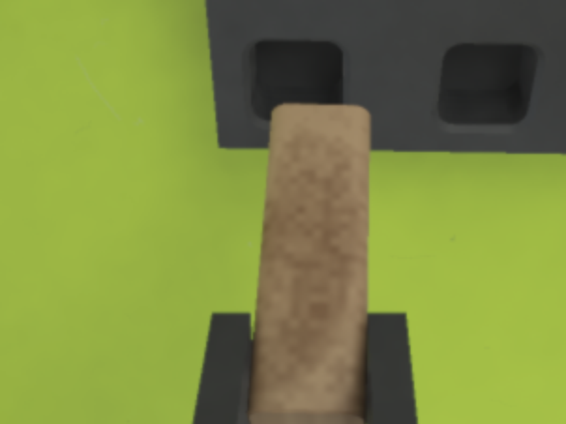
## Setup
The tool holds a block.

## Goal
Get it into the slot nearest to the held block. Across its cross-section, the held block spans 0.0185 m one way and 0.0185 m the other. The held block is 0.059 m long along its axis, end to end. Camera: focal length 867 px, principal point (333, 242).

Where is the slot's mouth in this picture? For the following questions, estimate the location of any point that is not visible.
(296, 86)
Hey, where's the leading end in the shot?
(321, 133)
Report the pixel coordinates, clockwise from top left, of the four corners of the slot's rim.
(247, 43), (344, 44), (342, 125), (251, 124)
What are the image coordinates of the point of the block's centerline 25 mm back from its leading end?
(316, 245)
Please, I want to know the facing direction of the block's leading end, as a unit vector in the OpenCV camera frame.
[0.03, -0.87, 0.50]
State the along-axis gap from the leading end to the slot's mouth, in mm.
19.3
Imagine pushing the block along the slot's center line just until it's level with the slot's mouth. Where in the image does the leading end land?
(323, 81)
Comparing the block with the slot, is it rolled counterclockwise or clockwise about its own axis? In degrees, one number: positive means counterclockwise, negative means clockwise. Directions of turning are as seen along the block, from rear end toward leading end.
1
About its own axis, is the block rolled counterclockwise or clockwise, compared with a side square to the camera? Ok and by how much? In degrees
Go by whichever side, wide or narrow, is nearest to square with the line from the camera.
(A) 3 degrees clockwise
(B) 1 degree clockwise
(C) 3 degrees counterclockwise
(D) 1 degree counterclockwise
C
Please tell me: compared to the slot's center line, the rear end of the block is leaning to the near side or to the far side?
far side
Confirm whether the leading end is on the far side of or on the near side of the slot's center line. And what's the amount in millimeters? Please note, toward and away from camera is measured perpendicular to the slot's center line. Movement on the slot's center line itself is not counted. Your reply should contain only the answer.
1.6 mm to the near side
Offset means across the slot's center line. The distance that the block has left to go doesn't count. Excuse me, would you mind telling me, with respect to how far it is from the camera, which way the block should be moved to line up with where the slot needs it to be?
Farther from the camera
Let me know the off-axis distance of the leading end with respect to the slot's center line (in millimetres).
5.8
